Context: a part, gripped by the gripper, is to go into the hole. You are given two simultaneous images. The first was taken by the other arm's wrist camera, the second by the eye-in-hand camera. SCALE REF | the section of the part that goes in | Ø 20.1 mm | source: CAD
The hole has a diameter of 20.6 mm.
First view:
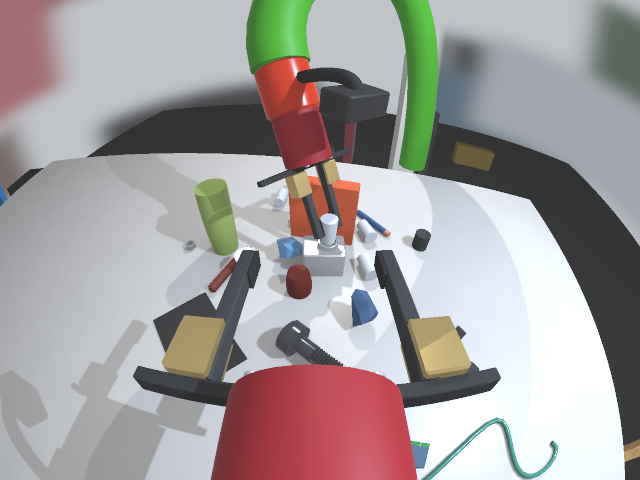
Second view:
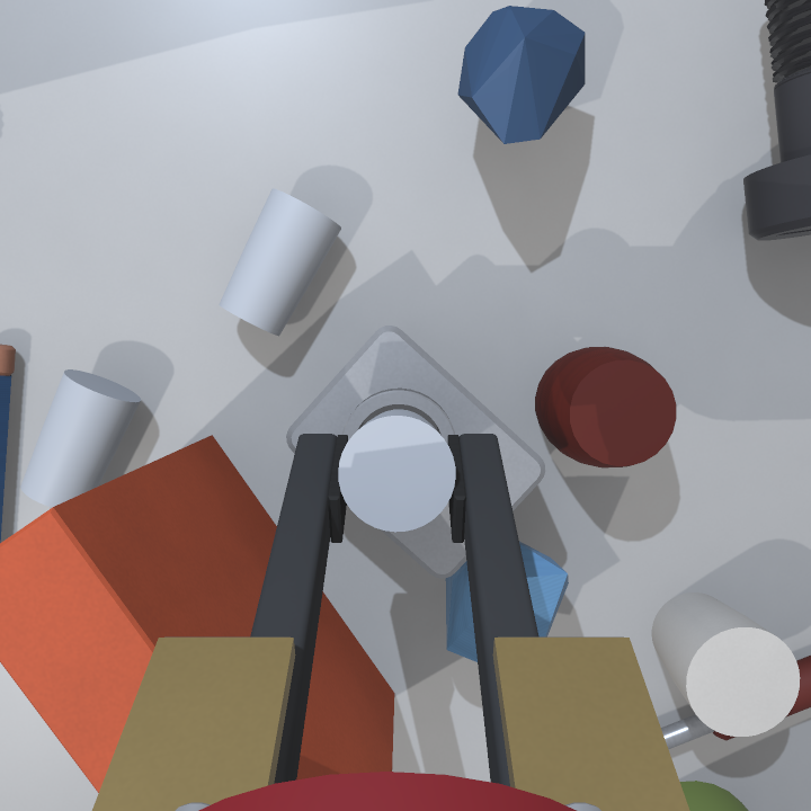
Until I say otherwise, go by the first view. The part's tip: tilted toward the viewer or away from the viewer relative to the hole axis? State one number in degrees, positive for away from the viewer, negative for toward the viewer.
0
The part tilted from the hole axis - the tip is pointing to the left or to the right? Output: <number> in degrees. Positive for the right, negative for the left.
0
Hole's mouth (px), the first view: x=328, y=240
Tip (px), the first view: x=327, y=239
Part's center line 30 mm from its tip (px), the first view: x=329, y=221
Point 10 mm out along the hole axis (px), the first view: x=328, y=234
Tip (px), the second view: x=398, y=449
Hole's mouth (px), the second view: x=398, y=449
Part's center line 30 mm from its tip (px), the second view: x=397, y=470
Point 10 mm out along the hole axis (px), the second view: x=398, y=455
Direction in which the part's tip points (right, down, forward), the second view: [0.00, -0.07, 1.00]
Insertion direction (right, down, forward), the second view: [0.00, -0.08, 1.00]
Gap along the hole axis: 0.2 mm
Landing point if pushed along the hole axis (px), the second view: x=398, y=449
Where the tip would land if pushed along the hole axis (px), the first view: x=327, y=240
